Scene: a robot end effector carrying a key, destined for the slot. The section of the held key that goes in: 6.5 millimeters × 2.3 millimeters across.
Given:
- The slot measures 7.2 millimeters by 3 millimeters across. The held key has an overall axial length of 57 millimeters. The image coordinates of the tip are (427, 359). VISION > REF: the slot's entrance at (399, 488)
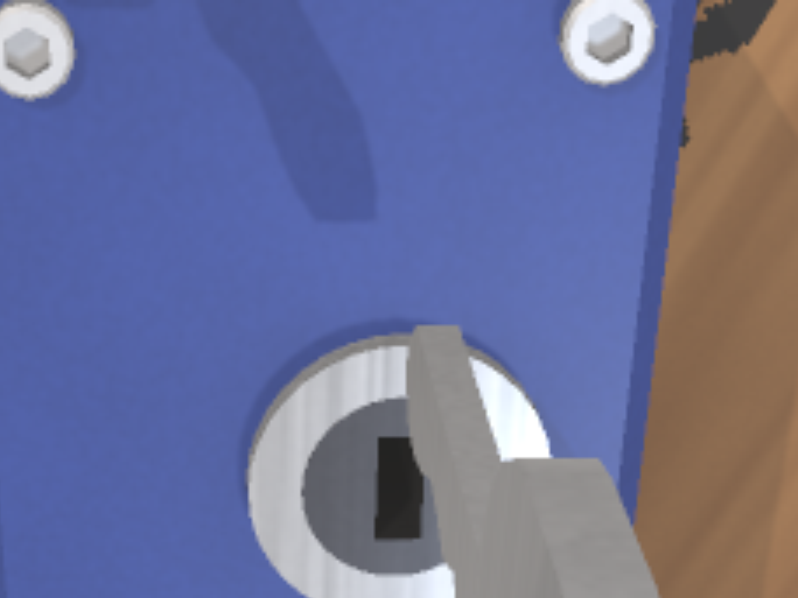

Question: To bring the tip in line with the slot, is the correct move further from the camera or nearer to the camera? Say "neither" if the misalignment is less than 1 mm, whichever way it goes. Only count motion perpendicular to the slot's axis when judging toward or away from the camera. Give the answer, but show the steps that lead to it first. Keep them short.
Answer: Tip at (427, 359), slot at (399, 488)
Gap along the axis ≈ 7.8 mm
Pushed straight in, it lands at (412, 307)
Its miss has a component of 171.8 px nearer to the camera
Scale that way ≈ 14.86 px/mm
Offset = 171.8 / 14.86 = 11.6 mm
Answer: further
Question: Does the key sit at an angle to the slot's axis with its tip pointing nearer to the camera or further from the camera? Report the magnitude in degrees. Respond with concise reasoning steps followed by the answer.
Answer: If it were straight, the key would be seen about 24° from end-on
It's seen about 24° from end-on
Its back end leans 24 - 24 = 0°
Answer: 0 degrees
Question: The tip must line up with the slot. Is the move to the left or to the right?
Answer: left
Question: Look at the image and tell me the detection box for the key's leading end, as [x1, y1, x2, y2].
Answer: [405, 342, 448, 375]
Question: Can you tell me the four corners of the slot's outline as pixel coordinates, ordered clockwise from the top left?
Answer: (378, 437), (426, 436), (420, 538), (374, 540)
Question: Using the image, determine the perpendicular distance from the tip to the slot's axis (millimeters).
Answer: 12.1 mm
